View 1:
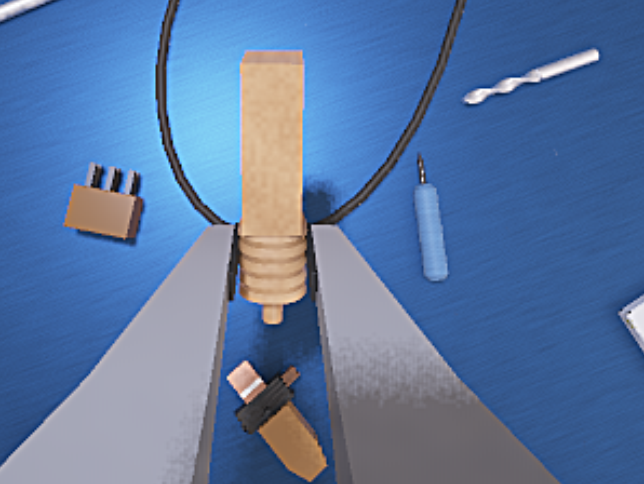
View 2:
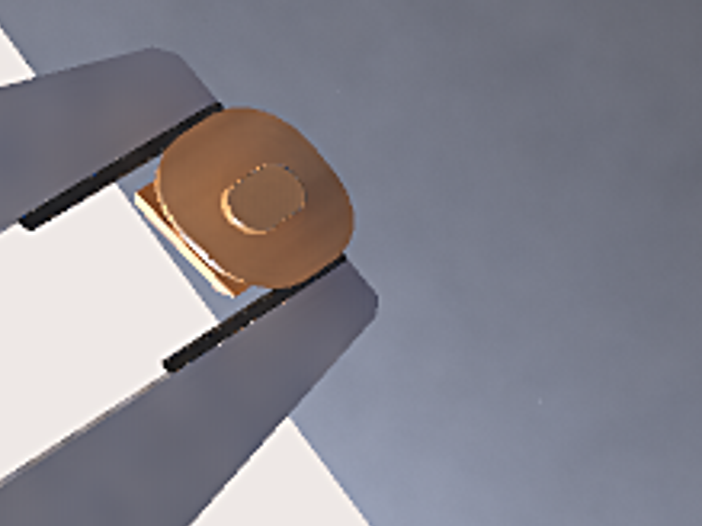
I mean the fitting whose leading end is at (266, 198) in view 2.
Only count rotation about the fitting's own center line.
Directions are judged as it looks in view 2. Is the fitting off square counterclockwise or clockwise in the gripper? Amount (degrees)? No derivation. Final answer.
counterclockwise, 1°

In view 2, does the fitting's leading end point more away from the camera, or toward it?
toward
